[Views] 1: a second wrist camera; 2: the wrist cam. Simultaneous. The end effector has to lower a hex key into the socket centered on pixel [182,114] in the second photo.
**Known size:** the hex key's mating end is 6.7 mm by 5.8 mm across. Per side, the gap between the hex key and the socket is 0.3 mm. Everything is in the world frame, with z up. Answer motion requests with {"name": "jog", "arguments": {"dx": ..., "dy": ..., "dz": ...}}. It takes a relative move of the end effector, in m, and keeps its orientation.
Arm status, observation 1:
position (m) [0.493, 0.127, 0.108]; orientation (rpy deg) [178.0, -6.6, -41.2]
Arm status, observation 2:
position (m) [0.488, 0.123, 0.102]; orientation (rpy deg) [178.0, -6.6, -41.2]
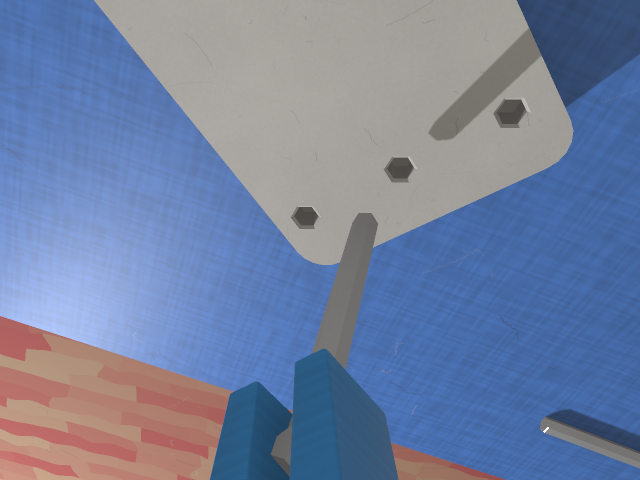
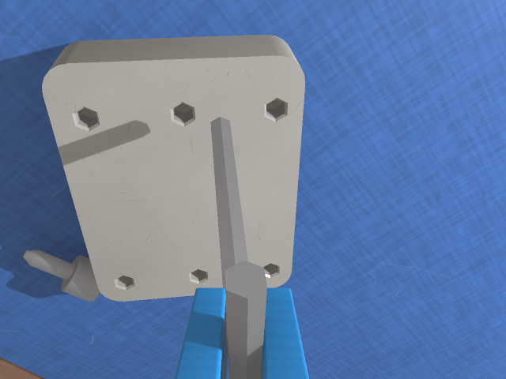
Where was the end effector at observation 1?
[0.493, 0.127, 0.108]
